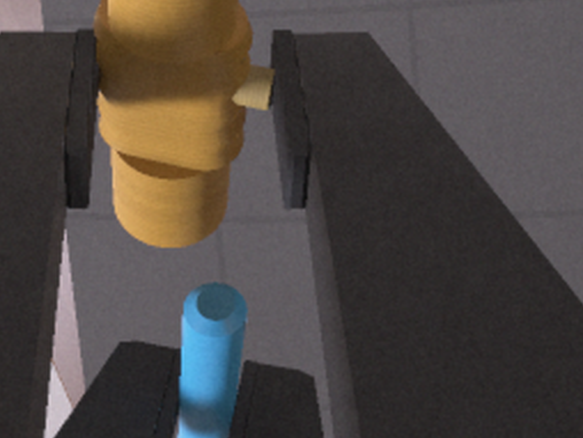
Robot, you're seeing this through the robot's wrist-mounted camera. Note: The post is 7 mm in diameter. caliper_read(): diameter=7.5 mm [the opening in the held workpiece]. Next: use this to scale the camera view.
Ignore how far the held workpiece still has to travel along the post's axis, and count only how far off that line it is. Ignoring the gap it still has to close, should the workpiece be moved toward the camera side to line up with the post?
Yes
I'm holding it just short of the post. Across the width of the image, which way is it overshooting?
To the left.
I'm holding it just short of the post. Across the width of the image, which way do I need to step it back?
To the right.
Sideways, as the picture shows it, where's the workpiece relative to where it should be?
Too far left
